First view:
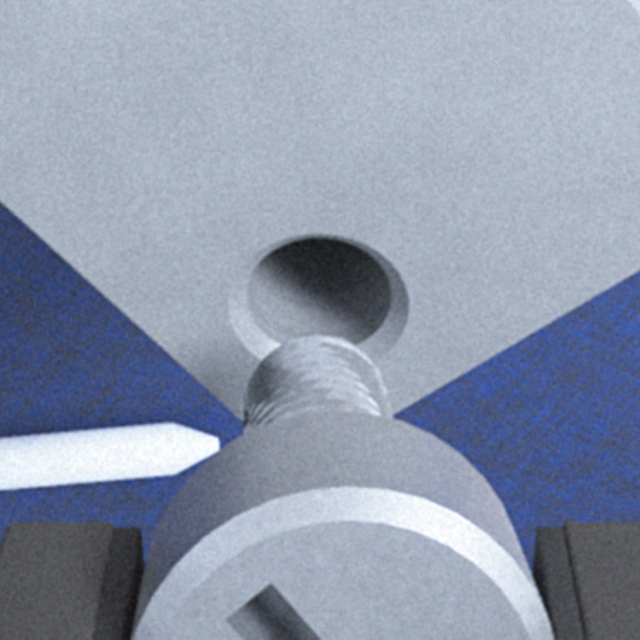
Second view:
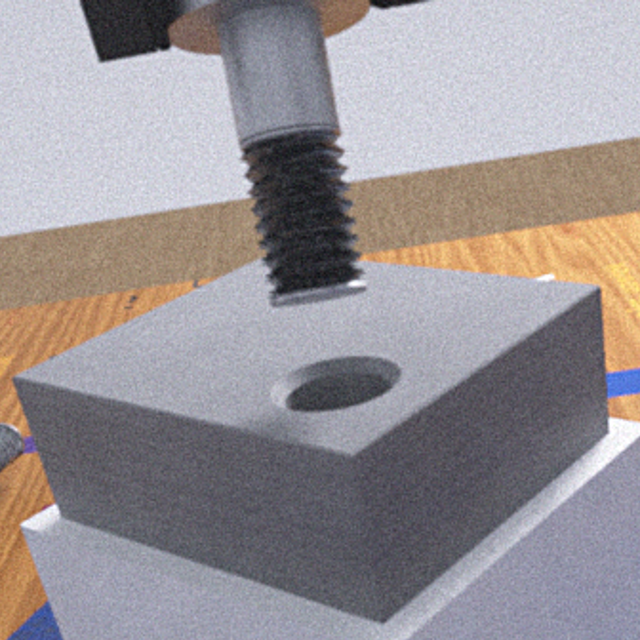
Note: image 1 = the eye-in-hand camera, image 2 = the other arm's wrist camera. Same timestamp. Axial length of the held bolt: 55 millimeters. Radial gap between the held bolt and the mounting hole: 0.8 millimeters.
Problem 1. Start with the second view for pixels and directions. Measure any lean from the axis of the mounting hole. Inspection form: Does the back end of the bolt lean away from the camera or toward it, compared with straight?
The back end leans 22° away from the camera.
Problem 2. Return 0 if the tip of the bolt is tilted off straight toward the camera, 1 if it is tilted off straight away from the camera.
0
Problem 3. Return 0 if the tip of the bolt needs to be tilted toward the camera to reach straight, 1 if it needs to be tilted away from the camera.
1
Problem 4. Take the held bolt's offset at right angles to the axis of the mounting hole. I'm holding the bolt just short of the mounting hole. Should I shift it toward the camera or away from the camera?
I should shift it away from the camera.
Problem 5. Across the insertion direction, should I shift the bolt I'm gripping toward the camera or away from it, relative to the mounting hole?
I should shift it away from the camera.
